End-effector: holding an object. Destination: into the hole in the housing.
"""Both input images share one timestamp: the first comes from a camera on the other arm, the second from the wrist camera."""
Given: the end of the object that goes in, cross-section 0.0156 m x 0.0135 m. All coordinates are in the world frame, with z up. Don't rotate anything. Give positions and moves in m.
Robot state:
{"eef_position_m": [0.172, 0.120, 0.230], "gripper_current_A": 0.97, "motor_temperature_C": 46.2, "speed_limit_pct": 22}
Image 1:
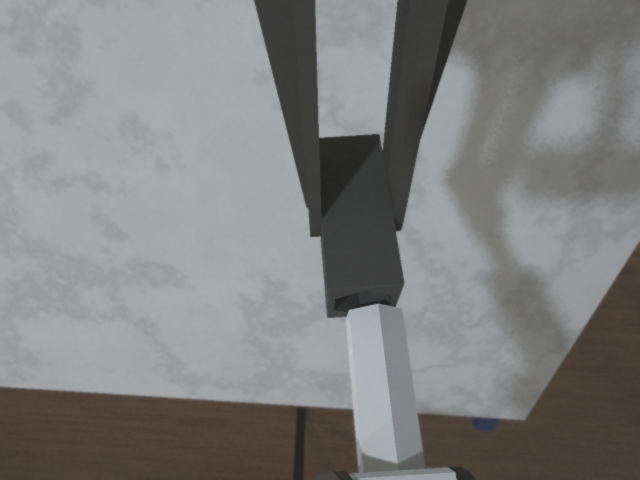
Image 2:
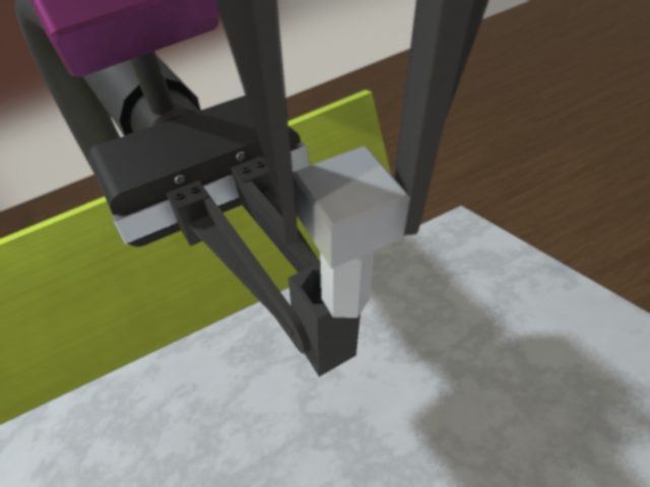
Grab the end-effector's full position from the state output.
[0.172, 0.120, 0.230]
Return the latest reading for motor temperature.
46.2 C
